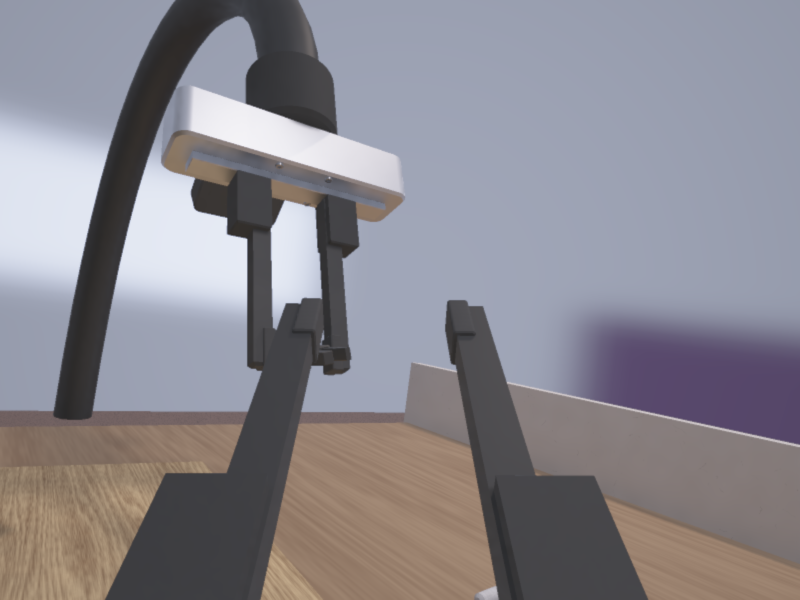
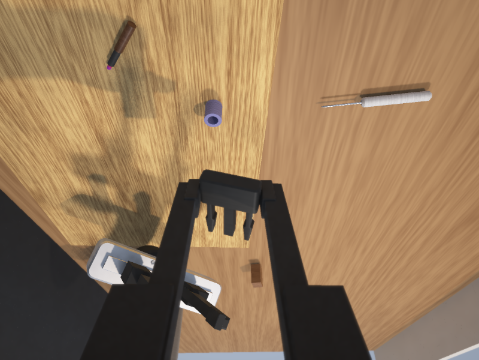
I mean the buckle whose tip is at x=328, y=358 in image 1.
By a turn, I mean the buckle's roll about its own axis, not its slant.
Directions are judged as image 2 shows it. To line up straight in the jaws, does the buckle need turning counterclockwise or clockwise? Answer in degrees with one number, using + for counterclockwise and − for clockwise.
15

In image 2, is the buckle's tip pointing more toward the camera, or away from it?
Away
